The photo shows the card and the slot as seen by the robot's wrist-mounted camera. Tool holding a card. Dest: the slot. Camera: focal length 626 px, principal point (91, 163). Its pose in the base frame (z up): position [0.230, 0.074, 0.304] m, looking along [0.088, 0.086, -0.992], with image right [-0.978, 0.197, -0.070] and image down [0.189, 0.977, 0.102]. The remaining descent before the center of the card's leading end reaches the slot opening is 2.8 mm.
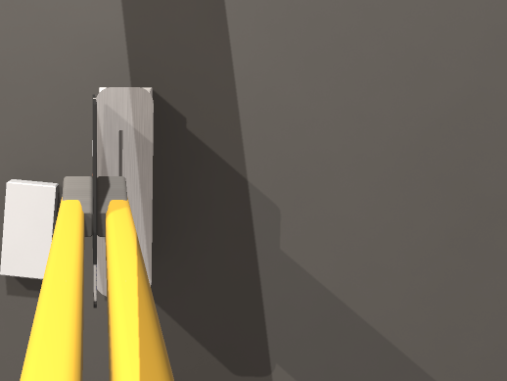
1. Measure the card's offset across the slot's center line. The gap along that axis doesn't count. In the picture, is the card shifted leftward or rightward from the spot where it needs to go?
It's shifted leftward.
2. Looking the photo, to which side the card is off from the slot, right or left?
Left
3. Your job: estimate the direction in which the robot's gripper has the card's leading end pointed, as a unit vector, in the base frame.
[0.06, -0.05, -1.00]
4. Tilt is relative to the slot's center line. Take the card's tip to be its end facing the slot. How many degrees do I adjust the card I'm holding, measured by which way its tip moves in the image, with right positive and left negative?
4.0°
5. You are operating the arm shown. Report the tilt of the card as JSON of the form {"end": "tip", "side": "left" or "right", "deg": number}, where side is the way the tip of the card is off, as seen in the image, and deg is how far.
{"end": "tip", "side": "left", "deg": 4.0}
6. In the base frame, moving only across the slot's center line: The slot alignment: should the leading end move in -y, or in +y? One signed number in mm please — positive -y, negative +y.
-16.1
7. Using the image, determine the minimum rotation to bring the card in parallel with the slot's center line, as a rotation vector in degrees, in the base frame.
[3, 4, 0]
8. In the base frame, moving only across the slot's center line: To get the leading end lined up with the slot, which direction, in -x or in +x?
-x
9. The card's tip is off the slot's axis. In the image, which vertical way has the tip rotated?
Up
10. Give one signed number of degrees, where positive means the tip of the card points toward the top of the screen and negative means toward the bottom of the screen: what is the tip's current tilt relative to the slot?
1.9
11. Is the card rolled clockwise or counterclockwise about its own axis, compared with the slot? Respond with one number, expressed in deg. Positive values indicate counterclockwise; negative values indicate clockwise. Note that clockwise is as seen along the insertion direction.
0.0
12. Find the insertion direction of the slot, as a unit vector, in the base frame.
[0.00, 0.00, -1.00]
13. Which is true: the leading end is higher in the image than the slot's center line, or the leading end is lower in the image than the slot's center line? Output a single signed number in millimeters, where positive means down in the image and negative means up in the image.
-14.3
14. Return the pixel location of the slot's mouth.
(120, 198)
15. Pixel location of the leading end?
(93, 163)
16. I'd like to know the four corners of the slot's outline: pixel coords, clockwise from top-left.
(119, 132), (122, 132), (121, 262), (118, 262)
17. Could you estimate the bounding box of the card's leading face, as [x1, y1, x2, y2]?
[92, 98, 94, 226]
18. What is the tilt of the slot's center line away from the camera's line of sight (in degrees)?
9.1 deg
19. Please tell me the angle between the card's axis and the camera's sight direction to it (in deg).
7.8 deg
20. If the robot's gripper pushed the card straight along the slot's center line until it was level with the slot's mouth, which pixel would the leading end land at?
(94, 162)
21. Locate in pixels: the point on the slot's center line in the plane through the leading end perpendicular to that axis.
(120, 199)
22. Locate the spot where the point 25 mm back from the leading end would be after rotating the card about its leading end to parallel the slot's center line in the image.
(89, 170)
